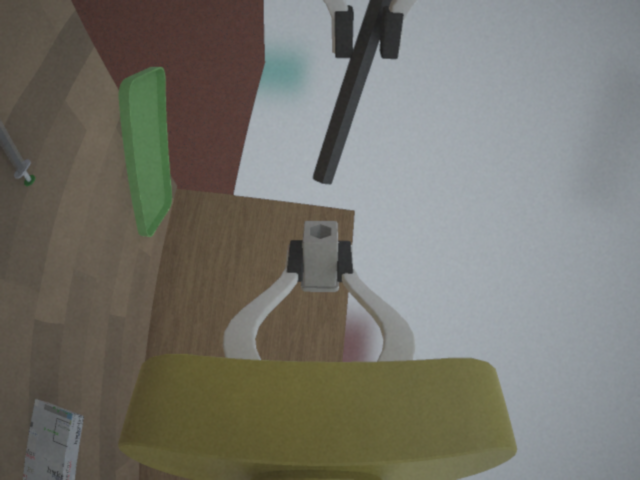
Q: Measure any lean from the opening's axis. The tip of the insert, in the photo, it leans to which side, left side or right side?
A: left
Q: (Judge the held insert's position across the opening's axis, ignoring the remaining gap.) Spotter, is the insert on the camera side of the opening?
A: No
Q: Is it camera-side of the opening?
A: No.
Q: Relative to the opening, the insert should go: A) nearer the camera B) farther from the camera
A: A
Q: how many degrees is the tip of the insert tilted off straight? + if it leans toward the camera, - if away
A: +13°
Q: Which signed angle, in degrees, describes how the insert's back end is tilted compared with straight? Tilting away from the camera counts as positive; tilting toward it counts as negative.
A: +13°
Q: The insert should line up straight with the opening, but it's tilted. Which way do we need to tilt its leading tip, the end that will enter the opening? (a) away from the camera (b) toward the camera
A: a
